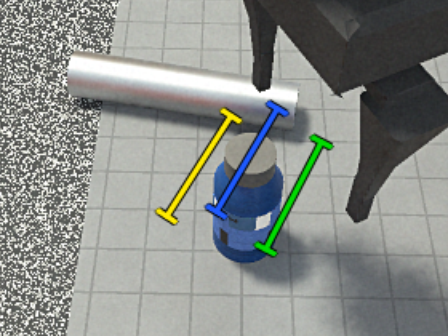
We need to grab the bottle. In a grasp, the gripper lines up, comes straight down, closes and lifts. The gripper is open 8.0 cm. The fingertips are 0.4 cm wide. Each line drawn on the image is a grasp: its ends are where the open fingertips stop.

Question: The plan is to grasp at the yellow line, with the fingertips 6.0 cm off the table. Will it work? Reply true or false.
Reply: false
